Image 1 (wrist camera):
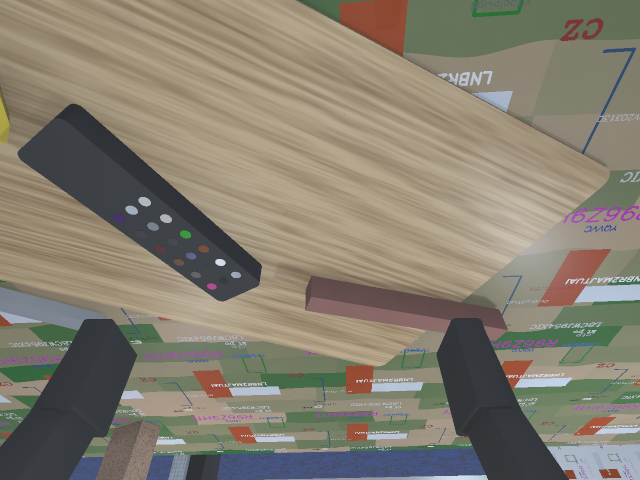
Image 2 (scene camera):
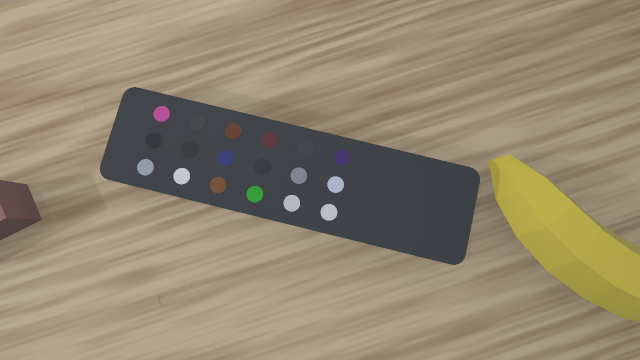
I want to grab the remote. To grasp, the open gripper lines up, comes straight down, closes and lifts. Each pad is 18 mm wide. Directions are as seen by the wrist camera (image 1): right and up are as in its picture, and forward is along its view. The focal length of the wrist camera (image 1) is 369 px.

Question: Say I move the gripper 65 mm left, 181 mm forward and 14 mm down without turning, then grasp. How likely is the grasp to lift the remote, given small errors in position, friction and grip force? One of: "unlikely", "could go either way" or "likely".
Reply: unlikely
